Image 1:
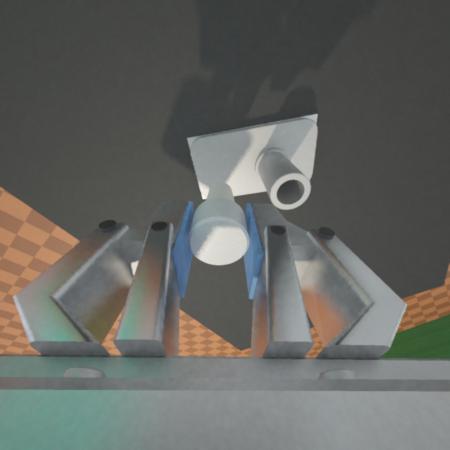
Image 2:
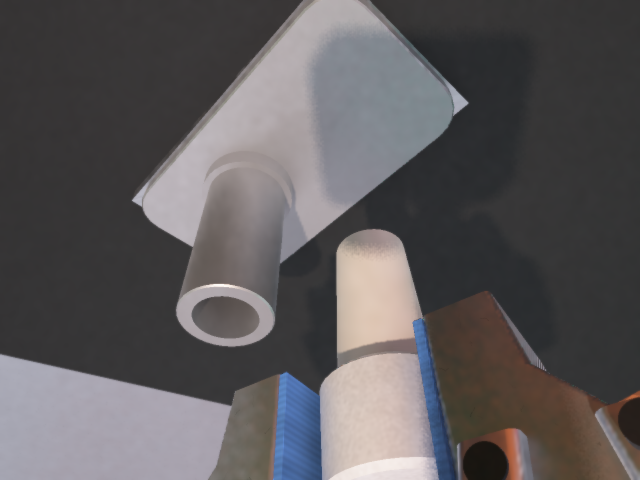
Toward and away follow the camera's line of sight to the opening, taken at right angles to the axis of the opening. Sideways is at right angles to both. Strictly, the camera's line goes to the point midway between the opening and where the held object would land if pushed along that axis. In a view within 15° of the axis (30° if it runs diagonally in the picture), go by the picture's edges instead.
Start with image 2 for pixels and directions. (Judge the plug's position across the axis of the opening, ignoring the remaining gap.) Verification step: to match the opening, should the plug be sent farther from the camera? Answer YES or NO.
YES
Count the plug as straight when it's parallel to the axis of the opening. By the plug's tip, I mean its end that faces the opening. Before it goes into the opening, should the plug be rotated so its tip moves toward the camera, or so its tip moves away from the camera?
It should be rotated so its tip moves away from the camera.
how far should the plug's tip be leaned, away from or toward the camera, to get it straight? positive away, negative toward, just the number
+2°
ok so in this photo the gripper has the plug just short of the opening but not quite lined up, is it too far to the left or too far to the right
too far to the right
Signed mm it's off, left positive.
-31.1 mm
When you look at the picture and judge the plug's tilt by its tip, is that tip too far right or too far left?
The tip is too far left.
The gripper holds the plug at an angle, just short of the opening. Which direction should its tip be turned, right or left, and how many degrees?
Right, 2 degrees
